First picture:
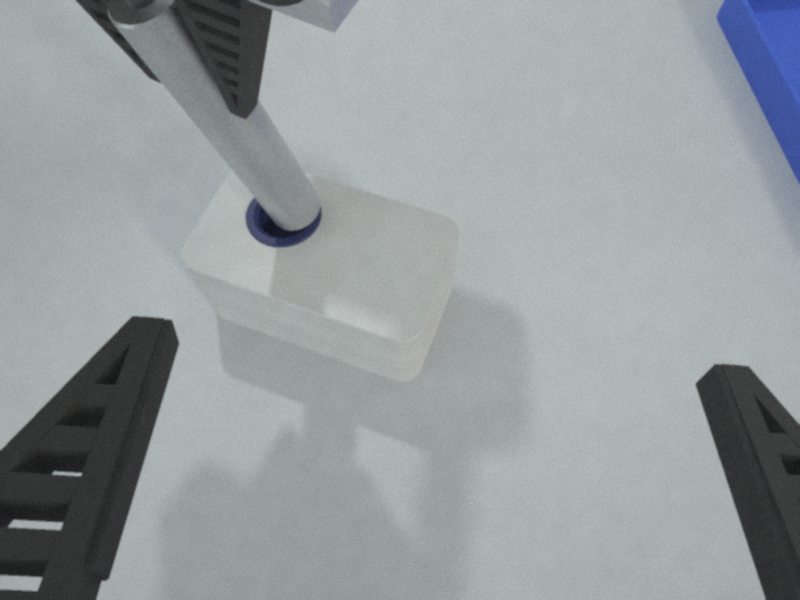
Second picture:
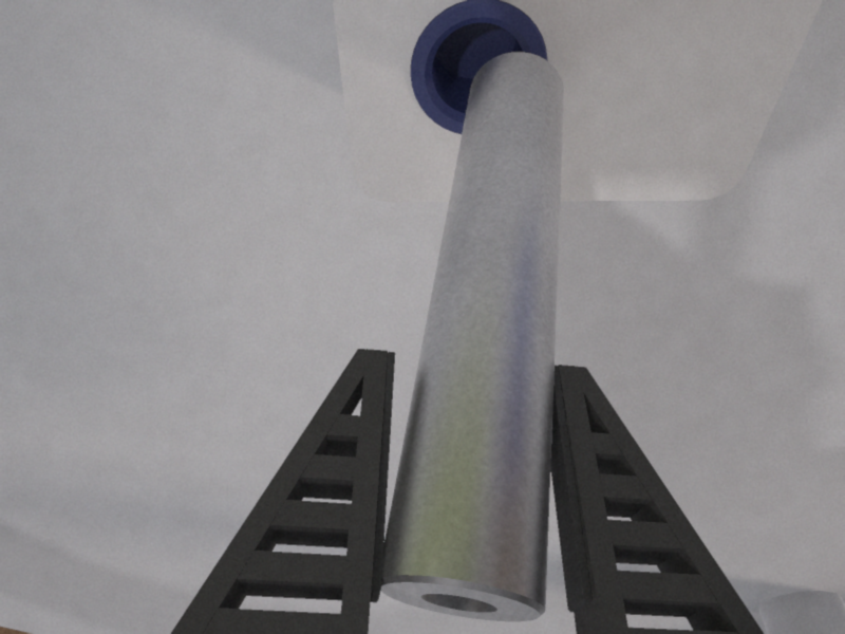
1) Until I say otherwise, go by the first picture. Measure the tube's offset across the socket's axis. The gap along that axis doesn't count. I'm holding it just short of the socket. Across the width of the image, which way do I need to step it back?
To the left.
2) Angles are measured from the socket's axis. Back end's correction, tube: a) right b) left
a
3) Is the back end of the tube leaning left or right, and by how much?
Left, 12°
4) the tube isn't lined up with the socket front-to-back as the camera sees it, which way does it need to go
back, away from the camera
